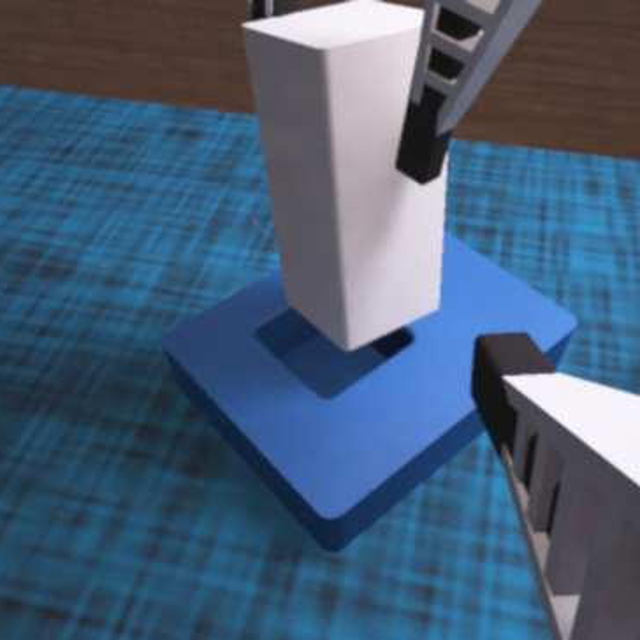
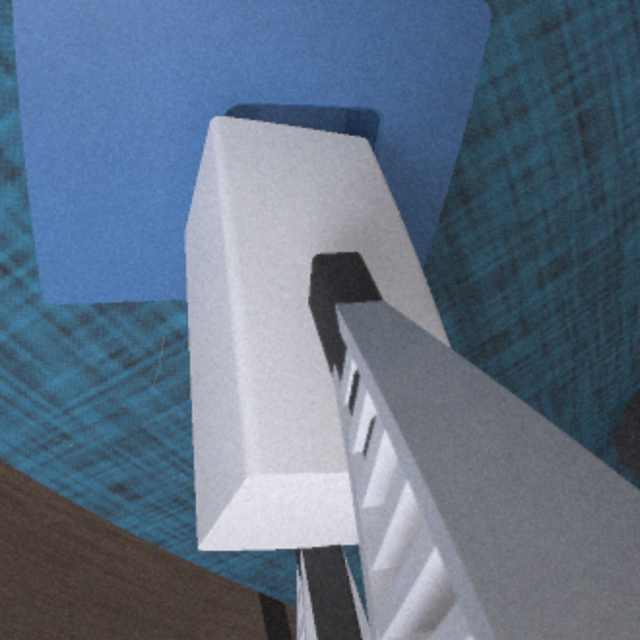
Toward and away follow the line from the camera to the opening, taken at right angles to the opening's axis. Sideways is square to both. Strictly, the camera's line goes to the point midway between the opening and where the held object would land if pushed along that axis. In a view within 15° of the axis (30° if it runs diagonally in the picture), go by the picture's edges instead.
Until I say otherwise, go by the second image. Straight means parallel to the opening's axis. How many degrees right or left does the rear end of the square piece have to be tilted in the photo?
9° right.

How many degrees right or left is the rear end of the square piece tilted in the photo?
9° left.

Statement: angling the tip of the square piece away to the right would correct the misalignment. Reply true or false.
false

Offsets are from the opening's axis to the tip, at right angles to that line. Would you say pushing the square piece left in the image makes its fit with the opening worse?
Yes

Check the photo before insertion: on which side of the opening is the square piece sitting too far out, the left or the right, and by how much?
The left, 6.1 mm

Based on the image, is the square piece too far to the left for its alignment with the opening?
Yes

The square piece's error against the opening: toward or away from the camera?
Toward

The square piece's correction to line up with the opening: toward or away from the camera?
Away

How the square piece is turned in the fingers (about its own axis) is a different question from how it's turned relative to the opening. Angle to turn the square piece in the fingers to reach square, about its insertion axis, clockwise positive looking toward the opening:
-12°

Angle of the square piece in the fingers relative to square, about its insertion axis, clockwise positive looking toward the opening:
+12°

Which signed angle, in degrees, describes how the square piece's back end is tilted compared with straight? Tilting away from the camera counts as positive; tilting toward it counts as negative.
+7°

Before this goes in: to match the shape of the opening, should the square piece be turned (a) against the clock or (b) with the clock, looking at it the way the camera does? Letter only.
a

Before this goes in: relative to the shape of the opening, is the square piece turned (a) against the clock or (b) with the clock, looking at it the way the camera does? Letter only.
b

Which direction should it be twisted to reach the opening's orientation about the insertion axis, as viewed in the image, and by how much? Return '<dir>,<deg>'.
counterclockwise,6
